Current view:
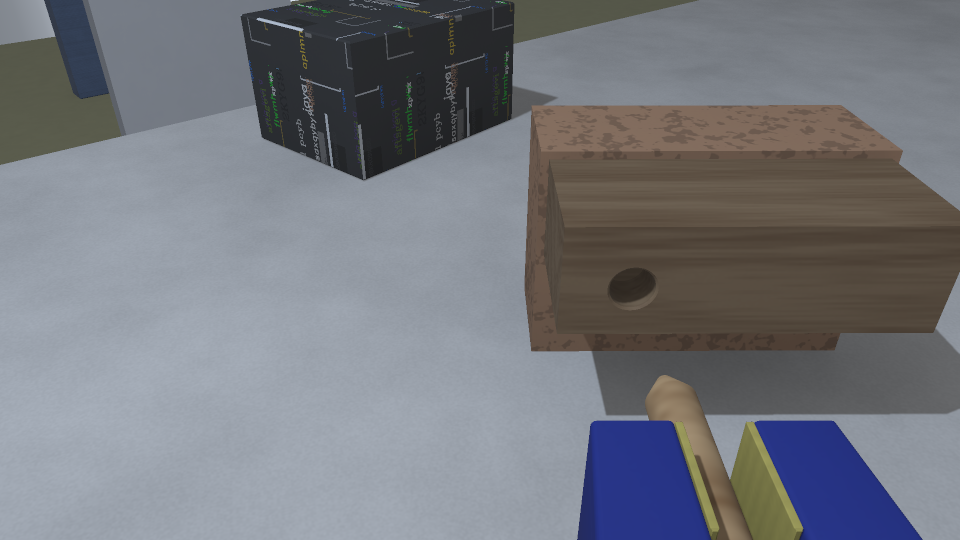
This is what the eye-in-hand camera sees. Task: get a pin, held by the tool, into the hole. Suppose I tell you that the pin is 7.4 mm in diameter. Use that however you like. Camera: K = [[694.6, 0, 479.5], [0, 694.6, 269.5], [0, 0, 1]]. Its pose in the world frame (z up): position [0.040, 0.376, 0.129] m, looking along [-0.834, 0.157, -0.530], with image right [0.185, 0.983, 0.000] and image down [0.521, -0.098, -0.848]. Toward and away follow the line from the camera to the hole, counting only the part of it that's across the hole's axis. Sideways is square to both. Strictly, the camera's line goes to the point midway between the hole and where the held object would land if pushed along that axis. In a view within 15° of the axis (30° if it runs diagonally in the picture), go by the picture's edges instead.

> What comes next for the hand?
It's lined up and straight, so guide it straight in.
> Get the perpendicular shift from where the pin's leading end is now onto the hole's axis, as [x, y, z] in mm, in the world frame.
[0.0, 0.2, -0.3]
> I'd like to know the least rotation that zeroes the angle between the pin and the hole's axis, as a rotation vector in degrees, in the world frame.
[0, 0, 0]
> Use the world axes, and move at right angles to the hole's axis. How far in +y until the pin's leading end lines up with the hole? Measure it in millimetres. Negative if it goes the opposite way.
0.2
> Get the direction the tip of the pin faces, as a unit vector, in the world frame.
[-0.98, 0.18, 0.00]
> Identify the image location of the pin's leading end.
x=663, y=380
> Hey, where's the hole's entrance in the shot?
x=633, y=289
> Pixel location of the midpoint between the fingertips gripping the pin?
x=698, y=486
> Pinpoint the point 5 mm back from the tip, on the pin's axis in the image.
x=671, y=404
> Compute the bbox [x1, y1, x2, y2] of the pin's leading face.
[656, 375, 671, 386]
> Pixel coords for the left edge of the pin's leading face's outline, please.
x=656, y=382
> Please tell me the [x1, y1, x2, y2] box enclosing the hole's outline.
[609, 269, 656, 308]
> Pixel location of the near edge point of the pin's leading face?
x=662, y=375
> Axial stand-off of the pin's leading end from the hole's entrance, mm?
24.9 mm
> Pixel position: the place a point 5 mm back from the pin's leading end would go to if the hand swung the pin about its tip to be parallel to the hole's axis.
x=672, y=404
